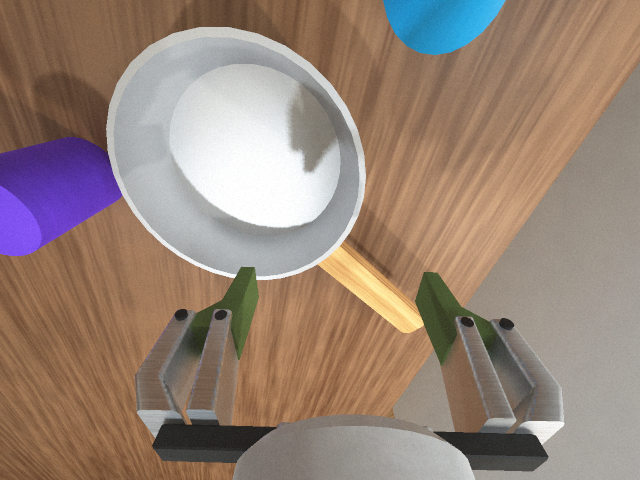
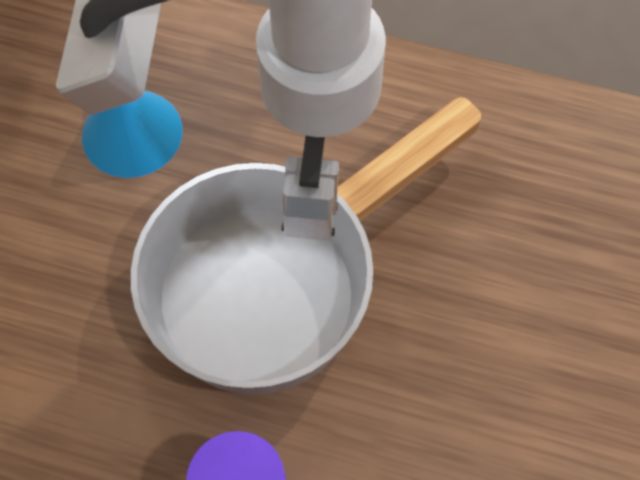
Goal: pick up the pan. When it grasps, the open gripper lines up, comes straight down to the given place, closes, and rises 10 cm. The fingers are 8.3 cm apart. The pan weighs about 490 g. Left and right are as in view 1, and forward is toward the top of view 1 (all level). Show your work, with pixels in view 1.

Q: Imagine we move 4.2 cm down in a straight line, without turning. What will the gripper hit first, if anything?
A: Path of the gripper's tip: (338, 285) to (335, 240)
Height above the table: 8.8 cm to 4.6 cm
Nothing is in the way.
Answer: Nothing
